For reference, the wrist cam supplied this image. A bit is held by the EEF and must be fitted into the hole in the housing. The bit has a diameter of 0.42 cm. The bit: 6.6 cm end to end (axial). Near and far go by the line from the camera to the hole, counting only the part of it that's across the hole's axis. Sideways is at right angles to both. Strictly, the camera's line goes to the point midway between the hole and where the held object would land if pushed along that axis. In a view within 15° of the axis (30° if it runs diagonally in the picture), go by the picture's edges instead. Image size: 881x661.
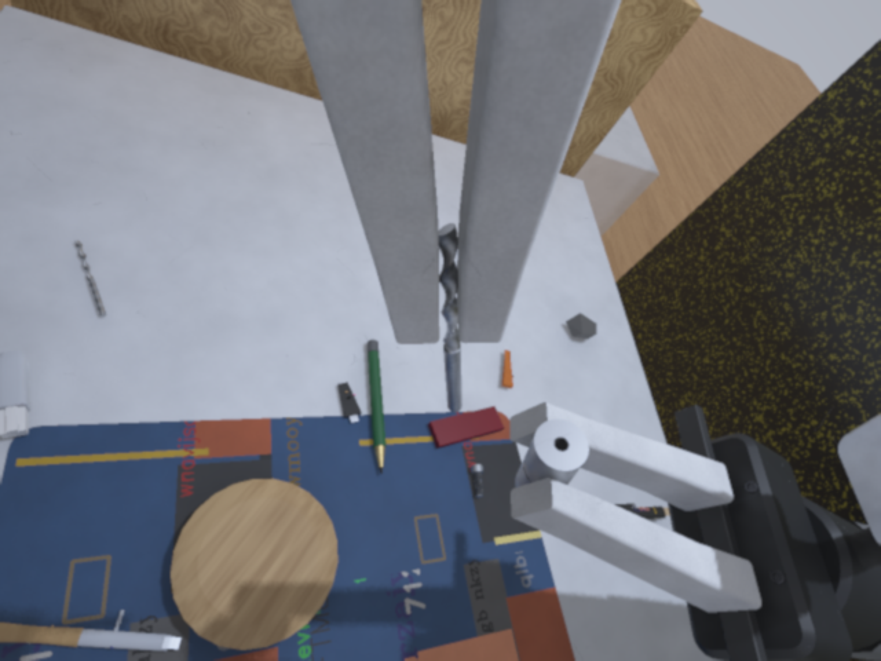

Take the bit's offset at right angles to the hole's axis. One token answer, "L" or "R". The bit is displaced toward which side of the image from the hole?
L
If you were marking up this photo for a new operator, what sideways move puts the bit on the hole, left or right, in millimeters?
Right, 31.8 mm
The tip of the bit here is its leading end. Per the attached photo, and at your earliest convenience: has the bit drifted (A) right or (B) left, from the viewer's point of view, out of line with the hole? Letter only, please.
B
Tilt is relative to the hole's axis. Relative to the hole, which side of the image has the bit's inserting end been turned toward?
Right
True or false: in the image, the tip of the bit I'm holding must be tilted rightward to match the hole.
False
